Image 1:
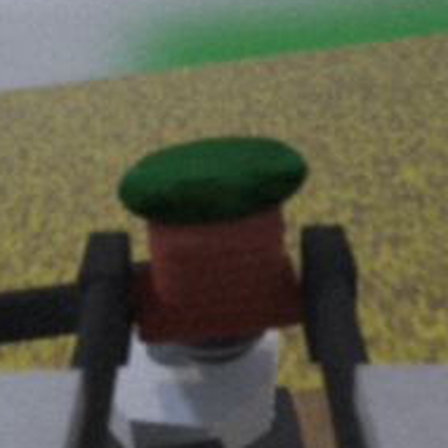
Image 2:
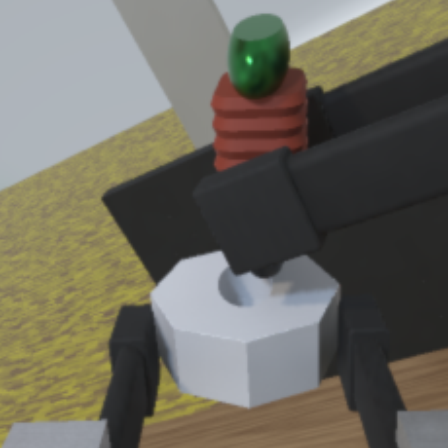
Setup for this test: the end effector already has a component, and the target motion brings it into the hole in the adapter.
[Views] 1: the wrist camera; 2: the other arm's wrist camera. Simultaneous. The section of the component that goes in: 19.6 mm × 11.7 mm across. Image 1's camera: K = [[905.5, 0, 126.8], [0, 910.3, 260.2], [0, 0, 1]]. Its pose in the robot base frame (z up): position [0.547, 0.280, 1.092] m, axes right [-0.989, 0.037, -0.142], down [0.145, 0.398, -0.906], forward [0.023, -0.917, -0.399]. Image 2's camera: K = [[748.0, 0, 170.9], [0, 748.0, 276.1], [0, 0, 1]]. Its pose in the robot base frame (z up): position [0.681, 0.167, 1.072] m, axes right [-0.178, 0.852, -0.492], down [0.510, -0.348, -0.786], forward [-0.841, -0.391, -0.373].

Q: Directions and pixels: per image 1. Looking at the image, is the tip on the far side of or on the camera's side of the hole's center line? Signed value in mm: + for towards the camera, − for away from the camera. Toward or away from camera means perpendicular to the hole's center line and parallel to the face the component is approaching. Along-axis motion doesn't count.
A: 3.8
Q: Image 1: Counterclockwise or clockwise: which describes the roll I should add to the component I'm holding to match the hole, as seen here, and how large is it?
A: Counterclockwise, 7.2°.
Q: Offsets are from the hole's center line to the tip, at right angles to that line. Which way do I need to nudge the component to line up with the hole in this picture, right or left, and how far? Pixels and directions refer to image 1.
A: Left, 4.8 mm
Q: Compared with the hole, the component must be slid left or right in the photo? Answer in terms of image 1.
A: Left
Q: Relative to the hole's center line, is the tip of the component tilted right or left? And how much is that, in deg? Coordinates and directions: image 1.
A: 0.0°
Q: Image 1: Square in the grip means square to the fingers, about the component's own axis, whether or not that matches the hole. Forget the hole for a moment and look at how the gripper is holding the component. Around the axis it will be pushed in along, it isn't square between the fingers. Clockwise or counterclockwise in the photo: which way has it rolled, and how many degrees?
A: counterclockwise, 7.5 degrees
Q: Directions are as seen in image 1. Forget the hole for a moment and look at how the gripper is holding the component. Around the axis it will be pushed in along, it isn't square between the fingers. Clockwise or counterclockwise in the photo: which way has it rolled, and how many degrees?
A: counterclockwise, 7.5 degrees
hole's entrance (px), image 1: [193, 342]
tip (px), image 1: [217, 349]
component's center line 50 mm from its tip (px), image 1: [211, 164]
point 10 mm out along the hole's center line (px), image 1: [191, 311]
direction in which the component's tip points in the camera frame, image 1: [0.09, 0.66, 0.74]
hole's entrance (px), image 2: [245, 283]
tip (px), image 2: [266, 265]
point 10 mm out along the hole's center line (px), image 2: [243, 242]
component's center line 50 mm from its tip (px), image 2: [258, 34]
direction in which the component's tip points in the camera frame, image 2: [0.09, 0.87, 0.48]
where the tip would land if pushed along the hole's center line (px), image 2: [266, 273]
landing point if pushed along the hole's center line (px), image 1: [218, 356]
